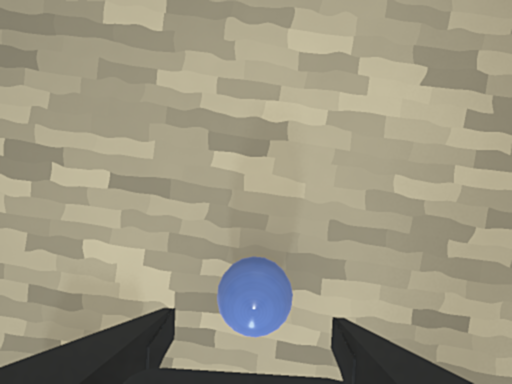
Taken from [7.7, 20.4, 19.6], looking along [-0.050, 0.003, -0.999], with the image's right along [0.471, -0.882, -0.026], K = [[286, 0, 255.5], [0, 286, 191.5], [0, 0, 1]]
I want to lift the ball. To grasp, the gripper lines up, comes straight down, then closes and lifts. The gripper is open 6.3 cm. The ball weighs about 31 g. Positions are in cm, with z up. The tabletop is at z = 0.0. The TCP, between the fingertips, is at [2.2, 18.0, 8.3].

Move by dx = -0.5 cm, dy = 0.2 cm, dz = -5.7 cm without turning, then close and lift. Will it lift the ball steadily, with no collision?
Yes

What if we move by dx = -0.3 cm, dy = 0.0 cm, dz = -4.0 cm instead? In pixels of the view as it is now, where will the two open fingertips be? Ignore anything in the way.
[195, 290] and [311, 297]

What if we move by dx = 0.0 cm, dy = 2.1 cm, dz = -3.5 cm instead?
[160, 271] and [280, 277]

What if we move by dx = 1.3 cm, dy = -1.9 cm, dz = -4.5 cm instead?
[240, 279] and [353, 285]
